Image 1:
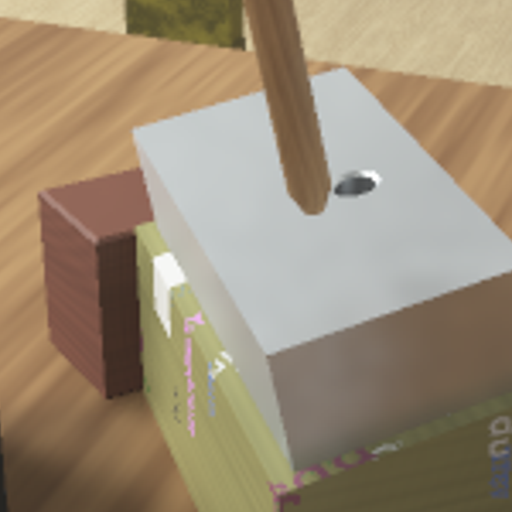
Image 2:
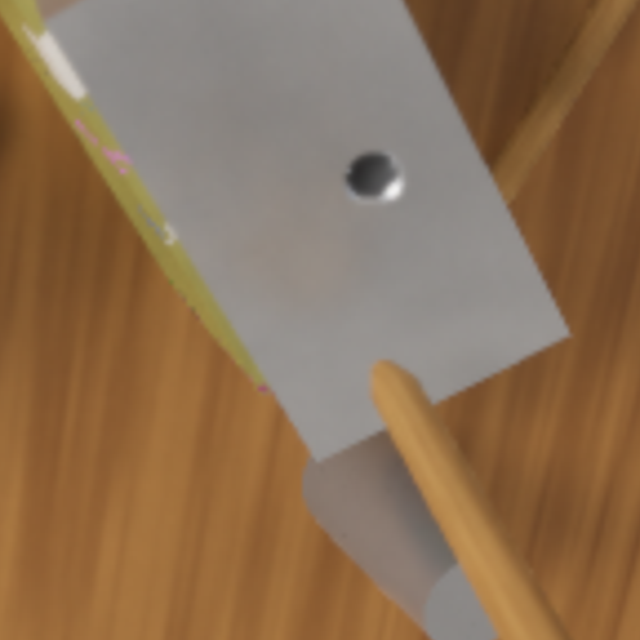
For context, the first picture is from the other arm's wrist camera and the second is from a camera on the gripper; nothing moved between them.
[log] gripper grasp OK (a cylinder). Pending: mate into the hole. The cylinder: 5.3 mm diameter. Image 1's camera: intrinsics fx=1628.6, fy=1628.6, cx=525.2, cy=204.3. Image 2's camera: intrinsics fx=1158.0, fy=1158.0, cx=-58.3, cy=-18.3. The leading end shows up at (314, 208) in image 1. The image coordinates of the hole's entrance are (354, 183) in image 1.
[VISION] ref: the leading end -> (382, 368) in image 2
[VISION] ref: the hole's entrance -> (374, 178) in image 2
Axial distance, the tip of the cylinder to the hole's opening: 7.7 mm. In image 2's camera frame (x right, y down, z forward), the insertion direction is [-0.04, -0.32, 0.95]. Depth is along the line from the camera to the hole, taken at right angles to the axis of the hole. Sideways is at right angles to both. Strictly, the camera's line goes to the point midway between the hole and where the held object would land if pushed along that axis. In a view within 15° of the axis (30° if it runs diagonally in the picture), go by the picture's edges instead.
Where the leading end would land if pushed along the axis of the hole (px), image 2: (356, 326)
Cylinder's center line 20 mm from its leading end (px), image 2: (470, 523)
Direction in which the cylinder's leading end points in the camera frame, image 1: [0.10, 0.79, 0.61]
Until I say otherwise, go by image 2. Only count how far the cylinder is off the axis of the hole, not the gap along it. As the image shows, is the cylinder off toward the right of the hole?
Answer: No
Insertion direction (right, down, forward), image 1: [0.11, 0.86, 0.50]
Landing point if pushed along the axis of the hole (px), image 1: (325, 262)
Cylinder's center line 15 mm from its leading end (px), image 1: (291, 106)
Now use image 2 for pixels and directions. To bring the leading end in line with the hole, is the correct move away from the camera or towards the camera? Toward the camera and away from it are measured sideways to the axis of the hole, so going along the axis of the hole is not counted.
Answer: Towards
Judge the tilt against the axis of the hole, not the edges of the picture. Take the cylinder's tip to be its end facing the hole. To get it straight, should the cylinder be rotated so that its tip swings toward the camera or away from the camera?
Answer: Away from the camera
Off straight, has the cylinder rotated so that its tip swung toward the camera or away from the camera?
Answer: Toward the camera
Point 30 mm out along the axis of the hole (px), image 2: (510, 343)
